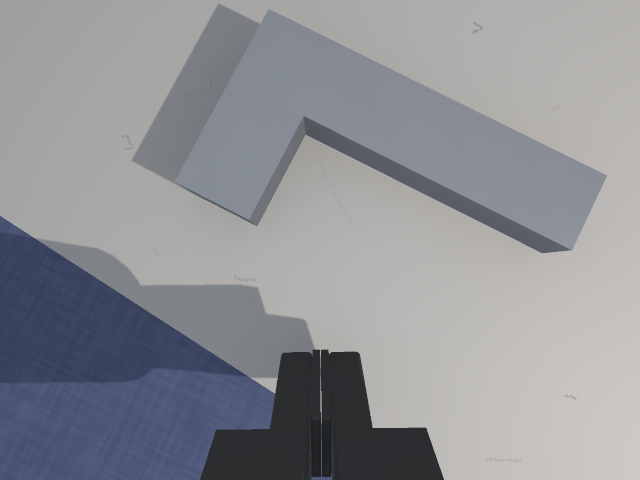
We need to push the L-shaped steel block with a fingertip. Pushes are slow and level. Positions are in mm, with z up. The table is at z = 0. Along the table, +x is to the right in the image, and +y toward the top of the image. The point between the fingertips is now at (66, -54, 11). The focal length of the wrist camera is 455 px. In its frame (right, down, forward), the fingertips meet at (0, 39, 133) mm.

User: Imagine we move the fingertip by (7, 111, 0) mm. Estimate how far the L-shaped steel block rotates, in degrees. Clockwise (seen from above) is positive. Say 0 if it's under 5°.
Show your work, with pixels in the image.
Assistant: The push goes from (320, 373) to (341, 11).
In the image, it goes mostly up.
The center of mass is at (371, 140).
The push's line passes left of the center of mass.
Pushing up, left of the center of mass, turns it clockwise.
Answer: 22

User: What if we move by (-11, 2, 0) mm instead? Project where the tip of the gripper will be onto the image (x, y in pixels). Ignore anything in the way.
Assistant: (283, 366)

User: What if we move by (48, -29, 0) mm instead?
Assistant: (485, 475)

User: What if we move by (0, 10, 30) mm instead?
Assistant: (321, 357)
